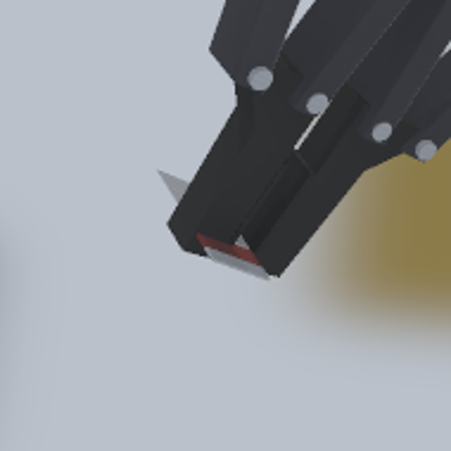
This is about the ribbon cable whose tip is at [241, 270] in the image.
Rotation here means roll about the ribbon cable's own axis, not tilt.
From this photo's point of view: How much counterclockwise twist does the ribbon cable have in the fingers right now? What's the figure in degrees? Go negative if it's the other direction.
-4

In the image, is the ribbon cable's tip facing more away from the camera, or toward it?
Toward
